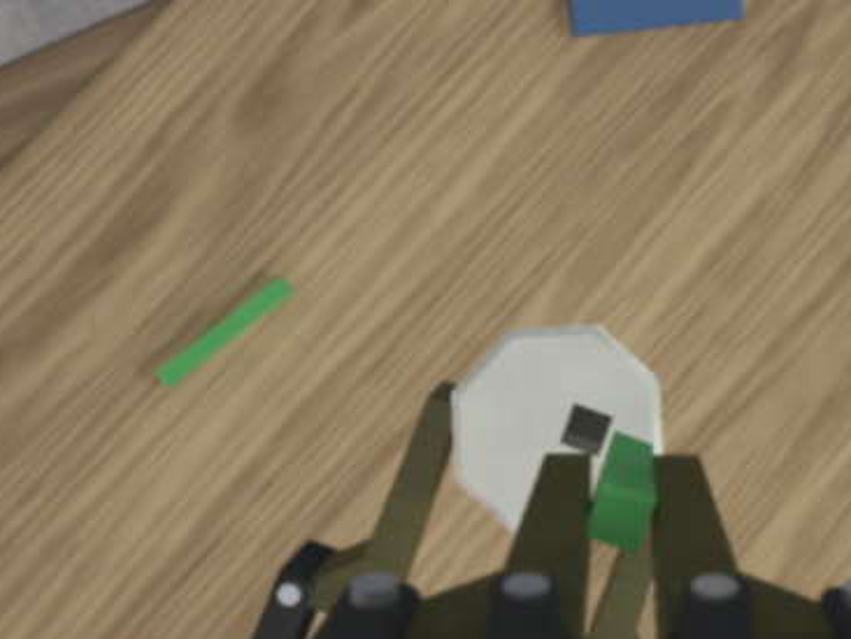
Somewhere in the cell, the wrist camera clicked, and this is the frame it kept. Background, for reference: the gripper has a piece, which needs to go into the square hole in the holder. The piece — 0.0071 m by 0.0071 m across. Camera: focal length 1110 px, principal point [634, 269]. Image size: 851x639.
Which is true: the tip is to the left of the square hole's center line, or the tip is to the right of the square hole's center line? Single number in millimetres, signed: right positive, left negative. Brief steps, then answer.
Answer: Tip at [627, 456], square hole at [586, 430]
Gap along the axis ≈ 19.3 mm
Pushed straight in, it lands at [626, 444]
Its miss has a component of 40.3 px right
Scale that way ≈ 5.3 px/mm
Offset = 40.3 / 5.3 = 7.6 mm
Answer: 7.6
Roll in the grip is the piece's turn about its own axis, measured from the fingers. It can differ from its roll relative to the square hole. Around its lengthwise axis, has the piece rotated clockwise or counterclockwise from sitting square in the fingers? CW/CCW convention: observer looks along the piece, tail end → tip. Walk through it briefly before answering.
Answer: Across its tip, its midline runs from [607, 449] to [646, 463]
Square in the fingers, that would run from [606, 456] to [647, 457]
So it's rolled about 19° clockwise
Answer: Clockwise
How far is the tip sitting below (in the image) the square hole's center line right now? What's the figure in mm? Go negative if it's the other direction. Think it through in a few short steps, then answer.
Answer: Tip at [627, 456], square hole at [586, 430]
Gap along the axis ≈ 19.3 mm
Pushed straight in, it lands at [626, 444]
Its miss has a component of 14.1 px toward the bottom of the picture
Scale that way ≈ 5.32 px/mm
Offset = 14.1 / 5.32 = 2.7 mm
Answer: 2.7
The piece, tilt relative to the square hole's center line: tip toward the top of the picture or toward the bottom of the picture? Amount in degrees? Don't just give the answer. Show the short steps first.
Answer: Tip at [627, 456]
50 mm back along its center line: [620, 511]
If it were straight, that would be at [628, 505]
The difference has a component of 5.9 px toward the bottom of the picture
At about 7.97 px/mm, that's 5.9 / 7.97 = 0.7 mm
Its tail end leans asin(0.7 / 50) = 1° that way, so its tip points toward the top of the picture
Answer: 1° up
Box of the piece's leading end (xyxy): [600, 430, 653, 483]
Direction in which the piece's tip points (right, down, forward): [0.01, 0.03, 1.00]
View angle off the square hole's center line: 6°
